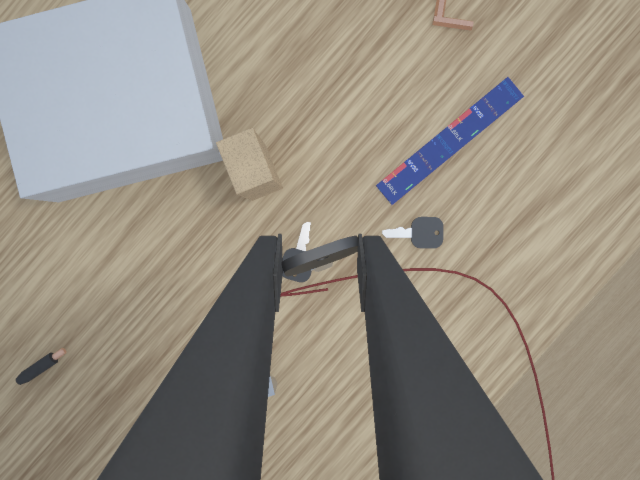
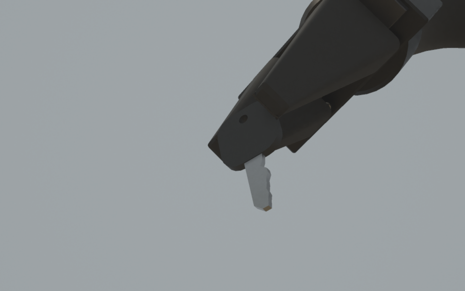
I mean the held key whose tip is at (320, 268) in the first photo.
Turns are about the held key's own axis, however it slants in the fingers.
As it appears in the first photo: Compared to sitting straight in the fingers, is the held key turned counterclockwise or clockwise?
counterclockwise
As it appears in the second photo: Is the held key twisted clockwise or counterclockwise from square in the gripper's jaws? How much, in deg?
20 degrees clockwise
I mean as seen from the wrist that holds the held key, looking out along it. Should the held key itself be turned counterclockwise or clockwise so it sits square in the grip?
clockwise
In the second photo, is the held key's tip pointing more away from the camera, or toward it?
toward
